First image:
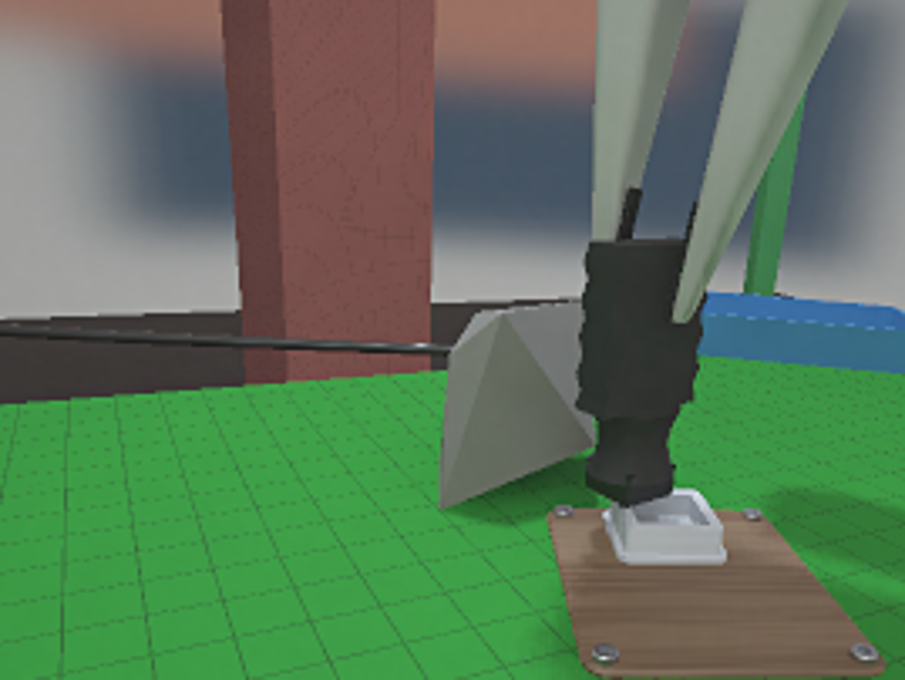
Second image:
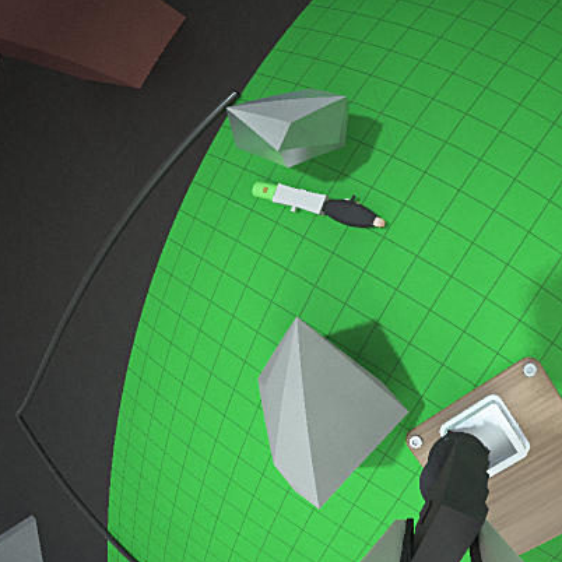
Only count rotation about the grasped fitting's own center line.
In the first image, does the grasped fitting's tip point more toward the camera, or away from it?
away

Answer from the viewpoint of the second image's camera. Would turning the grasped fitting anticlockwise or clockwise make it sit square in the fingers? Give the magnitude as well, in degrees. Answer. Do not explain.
25° anticlockwise
